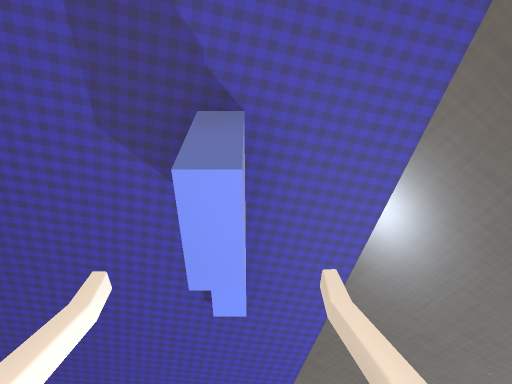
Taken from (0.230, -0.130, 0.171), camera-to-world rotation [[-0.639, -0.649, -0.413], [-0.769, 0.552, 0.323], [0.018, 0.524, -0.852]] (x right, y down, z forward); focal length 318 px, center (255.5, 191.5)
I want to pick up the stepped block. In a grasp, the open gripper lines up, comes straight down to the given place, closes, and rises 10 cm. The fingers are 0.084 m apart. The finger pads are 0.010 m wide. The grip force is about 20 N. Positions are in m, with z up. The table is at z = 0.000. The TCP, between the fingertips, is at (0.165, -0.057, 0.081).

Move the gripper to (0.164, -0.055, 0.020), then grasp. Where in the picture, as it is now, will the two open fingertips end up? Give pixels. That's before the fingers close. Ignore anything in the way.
(149, 201) and (298, 200)

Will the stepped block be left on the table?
No

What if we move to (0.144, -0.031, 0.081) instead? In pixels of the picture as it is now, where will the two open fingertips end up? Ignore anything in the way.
(111, 333) and (297, 330)

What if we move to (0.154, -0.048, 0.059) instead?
(134, 267) and (309, 266)

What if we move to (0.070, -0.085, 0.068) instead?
(302, 334) and (460, 332)

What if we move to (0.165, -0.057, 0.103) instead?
(84, 331) and (333, 328)
